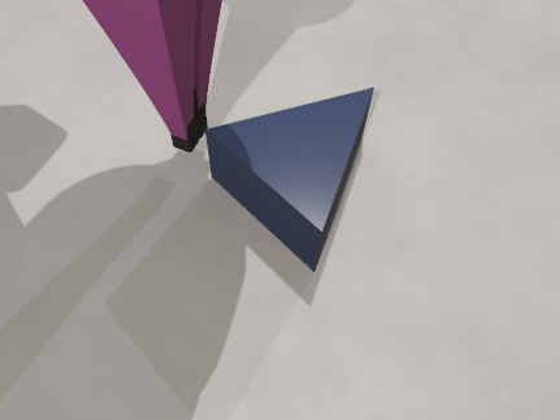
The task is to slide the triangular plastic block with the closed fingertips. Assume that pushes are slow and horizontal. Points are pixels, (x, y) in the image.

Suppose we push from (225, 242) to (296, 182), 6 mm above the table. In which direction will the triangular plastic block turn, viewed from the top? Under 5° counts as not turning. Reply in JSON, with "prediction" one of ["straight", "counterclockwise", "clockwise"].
{"prediction": "straight"}
